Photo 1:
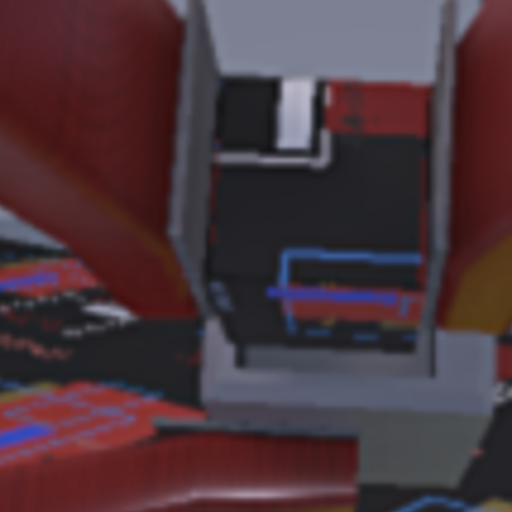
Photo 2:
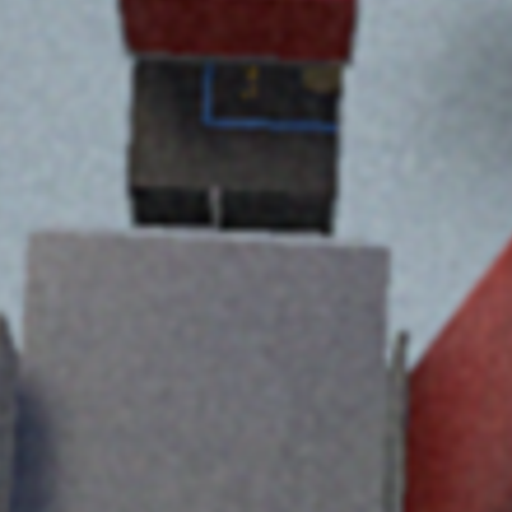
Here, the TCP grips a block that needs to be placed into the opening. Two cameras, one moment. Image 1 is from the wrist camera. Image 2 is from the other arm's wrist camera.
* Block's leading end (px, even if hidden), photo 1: (326, 262)
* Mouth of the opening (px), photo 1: (339, 277)
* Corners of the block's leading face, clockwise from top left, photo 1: (246, 176), (416, 184), (408, 349), (234, 341)
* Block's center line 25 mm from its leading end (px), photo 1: (320, 182)
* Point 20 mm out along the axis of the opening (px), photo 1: (336, 220)
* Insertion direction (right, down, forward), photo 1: [0.00, 0.18, 0.98]
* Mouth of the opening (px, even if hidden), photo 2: (232, 301)
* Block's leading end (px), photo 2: (232, 252)
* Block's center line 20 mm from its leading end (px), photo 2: (240, 81)
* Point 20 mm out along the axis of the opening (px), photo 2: (241, 130)
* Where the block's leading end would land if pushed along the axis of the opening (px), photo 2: (230, 294)
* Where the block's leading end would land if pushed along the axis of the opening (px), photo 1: (327, 274)
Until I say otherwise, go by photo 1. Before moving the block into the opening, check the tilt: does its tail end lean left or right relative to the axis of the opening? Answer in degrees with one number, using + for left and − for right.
0
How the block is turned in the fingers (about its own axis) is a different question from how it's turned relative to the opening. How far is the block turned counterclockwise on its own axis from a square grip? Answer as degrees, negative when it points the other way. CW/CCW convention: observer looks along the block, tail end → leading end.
0
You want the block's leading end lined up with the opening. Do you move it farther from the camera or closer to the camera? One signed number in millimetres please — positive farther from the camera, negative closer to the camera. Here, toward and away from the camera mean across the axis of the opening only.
-0.4
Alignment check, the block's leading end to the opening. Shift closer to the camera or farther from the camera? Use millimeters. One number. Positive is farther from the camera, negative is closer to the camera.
-0.4
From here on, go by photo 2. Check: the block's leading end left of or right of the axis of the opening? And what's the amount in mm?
Left, 0.3 mm
